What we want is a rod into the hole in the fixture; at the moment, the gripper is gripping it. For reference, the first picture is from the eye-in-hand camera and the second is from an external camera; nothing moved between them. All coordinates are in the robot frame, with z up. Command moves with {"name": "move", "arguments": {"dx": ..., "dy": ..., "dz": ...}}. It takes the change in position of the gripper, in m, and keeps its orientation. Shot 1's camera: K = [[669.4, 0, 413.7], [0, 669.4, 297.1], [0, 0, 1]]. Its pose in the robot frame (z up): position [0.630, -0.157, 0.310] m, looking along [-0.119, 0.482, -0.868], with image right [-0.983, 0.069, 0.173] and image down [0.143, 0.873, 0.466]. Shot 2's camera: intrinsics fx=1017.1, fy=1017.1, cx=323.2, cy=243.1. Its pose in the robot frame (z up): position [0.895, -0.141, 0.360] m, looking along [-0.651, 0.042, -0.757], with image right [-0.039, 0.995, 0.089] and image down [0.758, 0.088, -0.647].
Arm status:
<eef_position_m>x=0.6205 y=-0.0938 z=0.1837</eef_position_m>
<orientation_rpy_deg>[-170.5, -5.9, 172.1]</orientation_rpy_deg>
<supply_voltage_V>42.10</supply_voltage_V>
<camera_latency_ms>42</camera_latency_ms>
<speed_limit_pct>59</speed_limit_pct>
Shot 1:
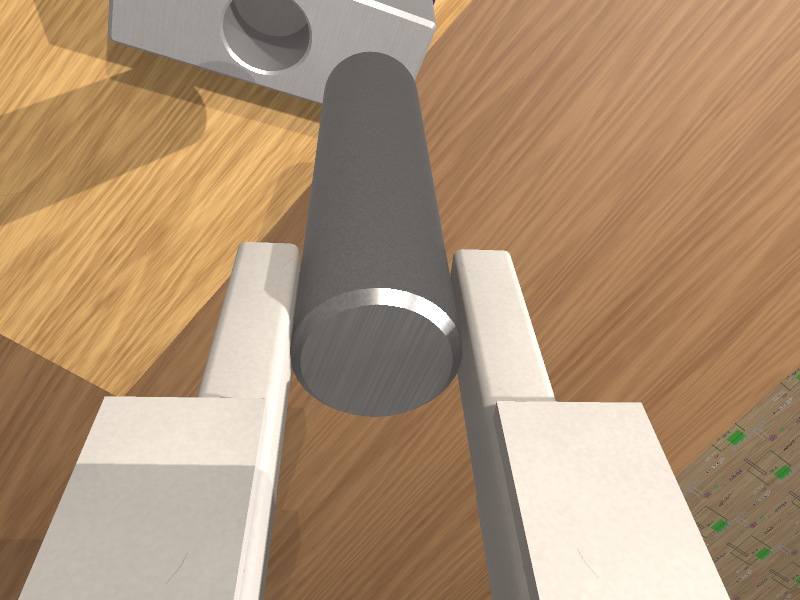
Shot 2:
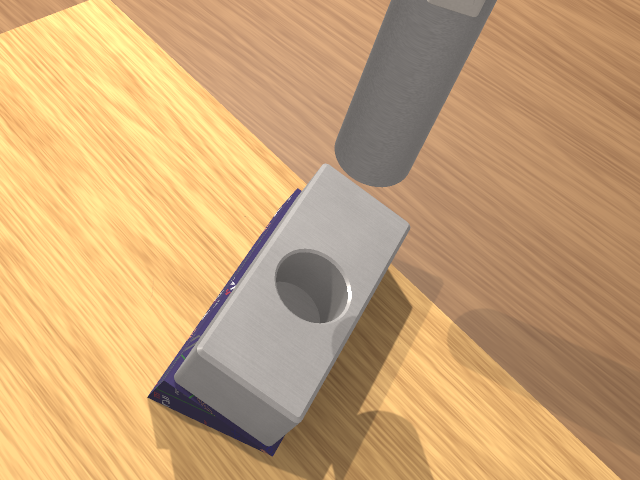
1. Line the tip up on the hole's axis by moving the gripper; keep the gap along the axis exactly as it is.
{"name": "move", "arguments": {"dx": 0.0385, "dy": -0.0040, "dz": -0.0044}}
